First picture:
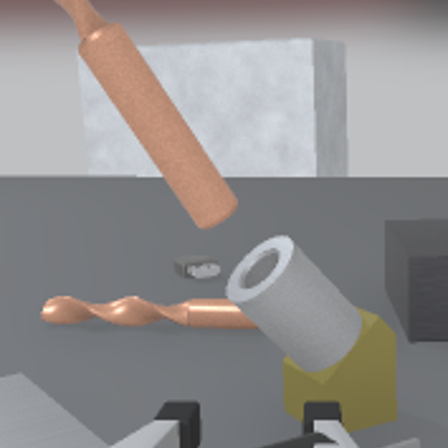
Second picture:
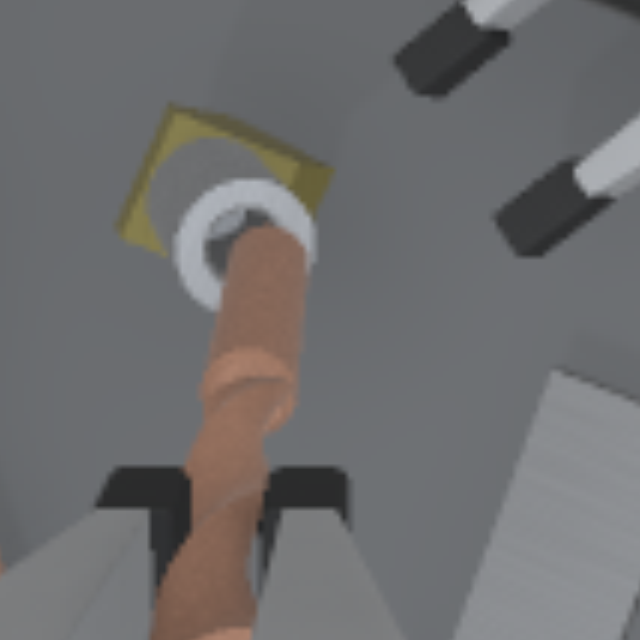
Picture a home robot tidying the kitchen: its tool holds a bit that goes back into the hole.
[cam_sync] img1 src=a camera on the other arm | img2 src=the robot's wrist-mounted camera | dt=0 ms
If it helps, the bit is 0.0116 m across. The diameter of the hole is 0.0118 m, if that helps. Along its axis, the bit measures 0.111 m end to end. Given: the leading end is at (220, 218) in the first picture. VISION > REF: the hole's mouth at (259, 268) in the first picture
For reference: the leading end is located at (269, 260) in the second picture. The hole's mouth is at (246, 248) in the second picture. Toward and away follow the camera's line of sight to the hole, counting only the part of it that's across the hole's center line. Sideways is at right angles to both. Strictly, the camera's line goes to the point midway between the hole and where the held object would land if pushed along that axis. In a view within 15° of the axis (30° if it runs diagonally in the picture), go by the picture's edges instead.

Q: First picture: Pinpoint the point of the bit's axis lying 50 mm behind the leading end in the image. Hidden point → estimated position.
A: (96, 33)
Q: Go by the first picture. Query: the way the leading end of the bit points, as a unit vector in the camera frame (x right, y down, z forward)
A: [0.52, 0.79, 0.32]
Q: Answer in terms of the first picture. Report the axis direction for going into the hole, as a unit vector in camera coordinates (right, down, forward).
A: [0.60, 0.62, 0.51]
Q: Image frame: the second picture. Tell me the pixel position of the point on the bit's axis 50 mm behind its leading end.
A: (248, 397)
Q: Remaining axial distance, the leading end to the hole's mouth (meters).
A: 0.0180 m
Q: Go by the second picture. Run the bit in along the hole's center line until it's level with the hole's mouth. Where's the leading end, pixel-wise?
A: (244, 228)
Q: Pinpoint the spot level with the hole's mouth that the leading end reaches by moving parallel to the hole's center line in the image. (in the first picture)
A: (267, 266)
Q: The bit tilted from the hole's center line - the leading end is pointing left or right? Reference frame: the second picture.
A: right
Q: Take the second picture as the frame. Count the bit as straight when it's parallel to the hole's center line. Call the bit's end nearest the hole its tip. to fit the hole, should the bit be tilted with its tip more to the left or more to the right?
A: left
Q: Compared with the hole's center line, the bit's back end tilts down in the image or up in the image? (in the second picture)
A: down
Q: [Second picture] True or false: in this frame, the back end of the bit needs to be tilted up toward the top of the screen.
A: True
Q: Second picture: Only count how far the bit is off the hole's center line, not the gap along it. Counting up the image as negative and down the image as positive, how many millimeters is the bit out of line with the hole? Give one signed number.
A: -3.2 mm
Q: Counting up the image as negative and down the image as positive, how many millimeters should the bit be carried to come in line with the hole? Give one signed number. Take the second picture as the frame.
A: +3.2 mm
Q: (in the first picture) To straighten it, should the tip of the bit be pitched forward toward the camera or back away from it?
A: The tip should be pitched back away from the camera.
